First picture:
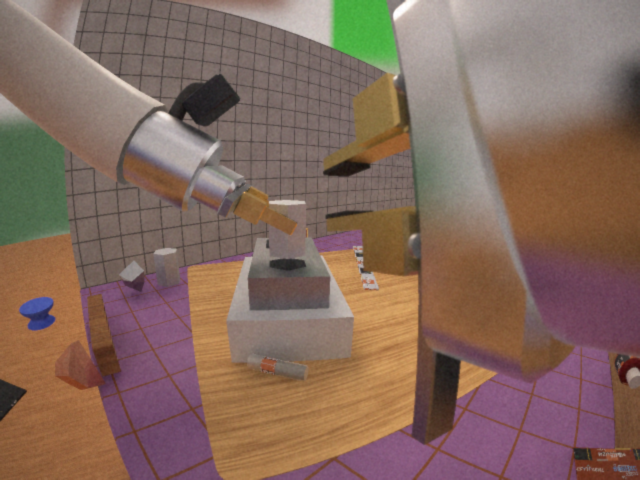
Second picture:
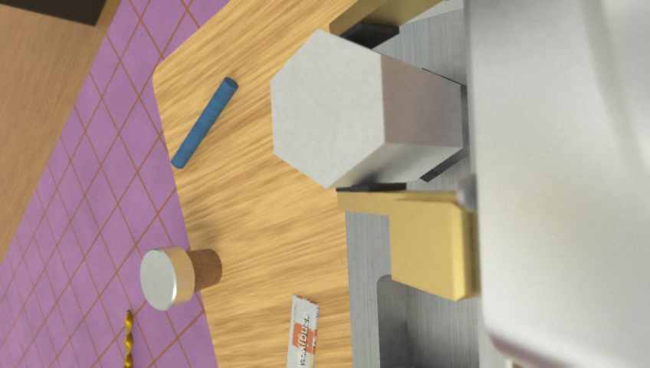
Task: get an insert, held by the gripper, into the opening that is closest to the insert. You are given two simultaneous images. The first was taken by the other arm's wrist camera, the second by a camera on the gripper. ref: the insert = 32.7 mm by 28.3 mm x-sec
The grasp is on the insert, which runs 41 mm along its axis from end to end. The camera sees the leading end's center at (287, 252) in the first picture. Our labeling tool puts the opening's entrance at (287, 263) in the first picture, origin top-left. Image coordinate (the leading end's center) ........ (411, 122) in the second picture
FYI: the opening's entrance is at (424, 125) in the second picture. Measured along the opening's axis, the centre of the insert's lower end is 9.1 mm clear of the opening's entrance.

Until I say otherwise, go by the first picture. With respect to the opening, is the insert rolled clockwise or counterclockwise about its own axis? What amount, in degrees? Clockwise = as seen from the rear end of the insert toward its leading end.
0°
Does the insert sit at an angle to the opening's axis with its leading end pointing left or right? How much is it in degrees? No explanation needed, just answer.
0°
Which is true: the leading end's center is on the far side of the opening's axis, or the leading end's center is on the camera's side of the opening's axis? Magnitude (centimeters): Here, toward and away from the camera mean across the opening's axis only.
0.01 cm to the camera's side
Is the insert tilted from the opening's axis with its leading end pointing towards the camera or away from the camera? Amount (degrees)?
0°
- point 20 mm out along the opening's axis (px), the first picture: (287, 239)
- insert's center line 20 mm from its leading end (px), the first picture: (287, 228)
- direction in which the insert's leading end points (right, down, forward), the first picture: [-0.03, 0.97, 0.24]
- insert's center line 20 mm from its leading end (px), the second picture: (374, 116)
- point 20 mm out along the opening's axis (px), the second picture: (392, 120)
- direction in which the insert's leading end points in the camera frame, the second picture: [0.60, -0.04, 0.80]
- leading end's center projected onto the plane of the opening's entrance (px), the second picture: (425, 124)
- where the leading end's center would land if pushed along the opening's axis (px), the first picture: (287, 263)
